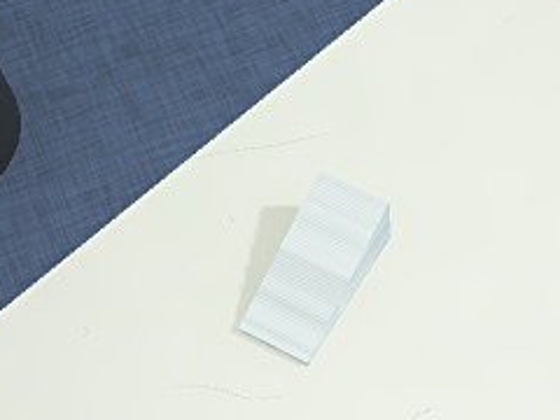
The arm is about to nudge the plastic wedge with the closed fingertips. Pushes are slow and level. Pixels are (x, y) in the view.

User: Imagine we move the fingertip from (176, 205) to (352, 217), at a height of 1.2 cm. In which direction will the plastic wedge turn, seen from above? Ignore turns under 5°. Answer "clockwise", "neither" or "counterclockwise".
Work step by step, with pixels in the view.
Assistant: In the view, it goes mostly right.
The center of mass is at (326, 256). Projected to the push's height, it's at (324, 248).
The push's line passes above the center of mass.
Pushing right, above the center of mass, turns it clockwise.
Answer: clockwise
